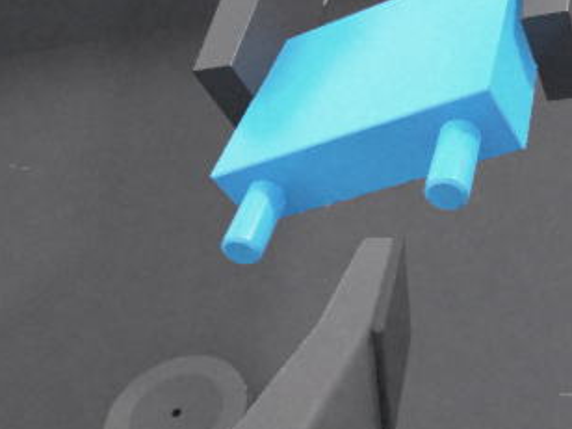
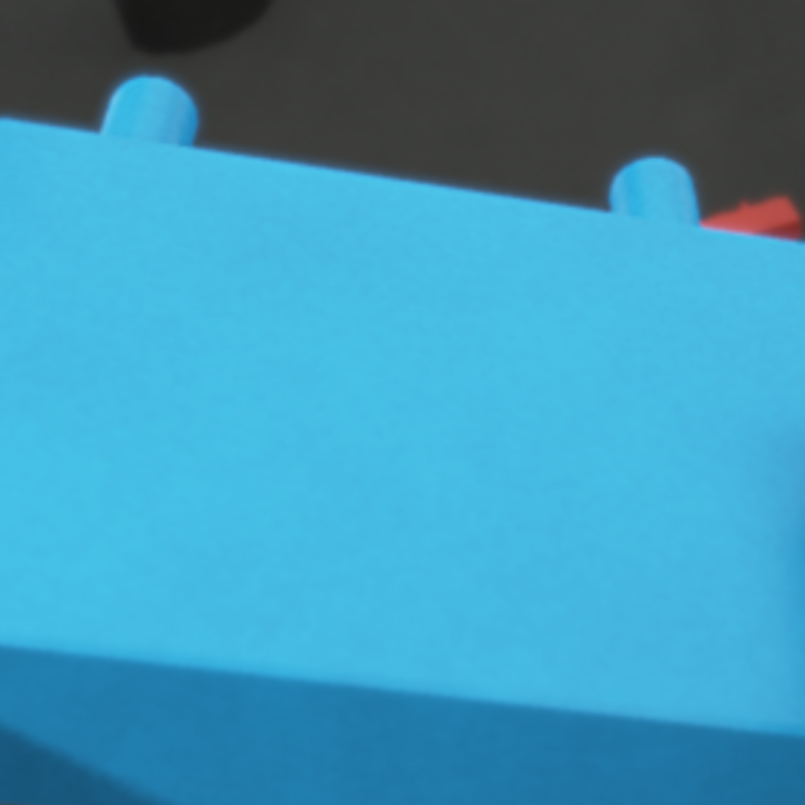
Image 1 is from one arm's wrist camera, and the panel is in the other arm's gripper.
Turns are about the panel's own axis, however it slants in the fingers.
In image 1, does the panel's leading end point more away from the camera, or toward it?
Toward

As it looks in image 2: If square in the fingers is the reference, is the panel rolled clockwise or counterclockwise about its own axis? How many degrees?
11 degrees clockwise

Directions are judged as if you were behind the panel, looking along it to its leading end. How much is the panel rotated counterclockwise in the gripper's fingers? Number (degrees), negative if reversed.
-11
